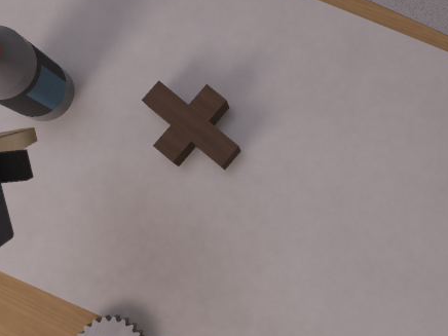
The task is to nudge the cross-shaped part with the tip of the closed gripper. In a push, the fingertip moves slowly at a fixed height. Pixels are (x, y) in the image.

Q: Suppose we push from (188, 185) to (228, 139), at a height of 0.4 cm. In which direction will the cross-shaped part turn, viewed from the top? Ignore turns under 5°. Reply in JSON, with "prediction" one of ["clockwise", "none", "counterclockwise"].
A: {"prediction": "counterclockwise"}
